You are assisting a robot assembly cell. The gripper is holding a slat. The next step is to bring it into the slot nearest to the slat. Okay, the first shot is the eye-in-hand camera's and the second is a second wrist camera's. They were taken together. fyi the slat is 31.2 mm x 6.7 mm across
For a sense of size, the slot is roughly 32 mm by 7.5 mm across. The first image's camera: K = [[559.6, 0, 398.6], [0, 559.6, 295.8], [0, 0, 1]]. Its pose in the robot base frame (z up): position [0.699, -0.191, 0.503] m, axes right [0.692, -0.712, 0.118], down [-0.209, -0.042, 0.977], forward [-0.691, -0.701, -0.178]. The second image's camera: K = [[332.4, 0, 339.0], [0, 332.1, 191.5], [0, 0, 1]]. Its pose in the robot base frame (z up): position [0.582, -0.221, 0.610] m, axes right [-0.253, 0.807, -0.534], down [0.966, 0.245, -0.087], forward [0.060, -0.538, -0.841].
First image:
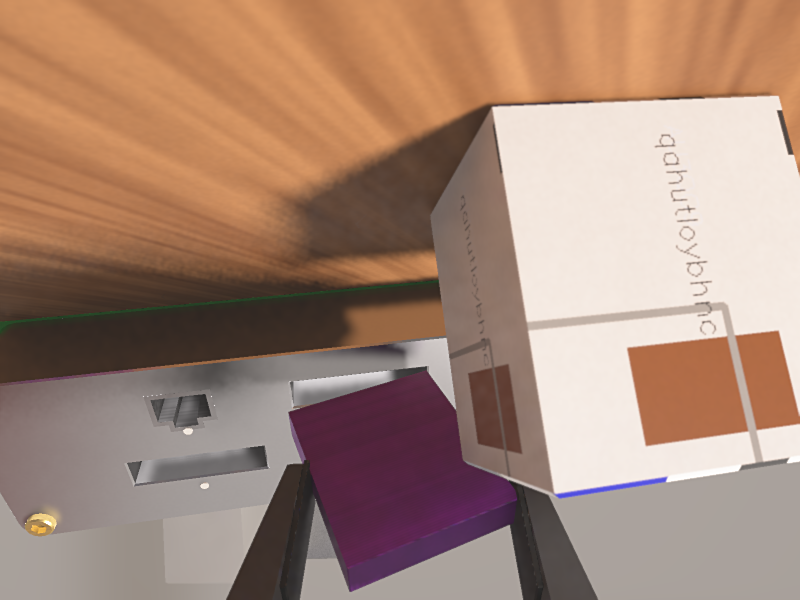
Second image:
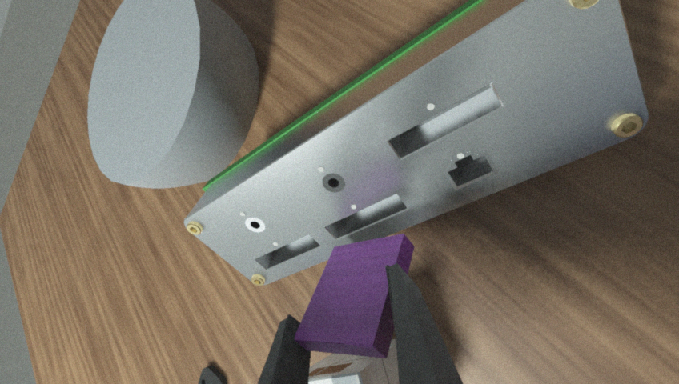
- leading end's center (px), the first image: (360, 401)
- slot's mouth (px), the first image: (360, 387)
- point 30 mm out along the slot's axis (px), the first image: (375, 491)
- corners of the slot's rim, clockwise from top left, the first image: (289, 383), (427, 367), (426, 391), (293, 407)
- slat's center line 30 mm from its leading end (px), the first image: (420, 510)
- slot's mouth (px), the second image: (364, 218)
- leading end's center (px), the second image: (371, 246)
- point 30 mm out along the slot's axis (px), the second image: (356, 284)
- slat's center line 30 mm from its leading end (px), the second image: (343, 325)
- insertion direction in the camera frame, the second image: [0.14, -0.61, 0.78]
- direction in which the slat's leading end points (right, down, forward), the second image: [0.34, -0.69, 0.64]
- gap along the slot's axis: 10 mm
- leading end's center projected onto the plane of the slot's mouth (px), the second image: (373, 226)
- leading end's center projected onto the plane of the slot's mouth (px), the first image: (356, 371)
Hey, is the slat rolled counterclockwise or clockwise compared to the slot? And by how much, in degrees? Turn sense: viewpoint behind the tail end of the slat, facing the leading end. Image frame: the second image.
0°
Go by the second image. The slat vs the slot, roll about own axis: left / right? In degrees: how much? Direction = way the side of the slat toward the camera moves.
0°
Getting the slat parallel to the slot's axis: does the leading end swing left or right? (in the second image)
left
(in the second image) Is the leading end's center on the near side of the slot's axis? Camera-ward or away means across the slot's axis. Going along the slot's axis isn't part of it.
no
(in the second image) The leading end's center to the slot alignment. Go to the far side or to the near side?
near side
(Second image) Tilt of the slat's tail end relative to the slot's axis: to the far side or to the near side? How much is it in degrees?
far side, 9°
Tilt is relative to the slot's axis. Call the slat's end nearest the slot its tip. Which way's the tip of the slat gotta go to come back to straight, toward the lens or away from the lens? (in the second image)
Away
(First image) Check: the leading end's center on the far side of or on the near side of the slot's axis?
near side
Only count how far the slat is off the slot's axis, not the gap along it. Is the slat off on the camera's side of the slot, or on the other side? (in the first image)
the camera's side
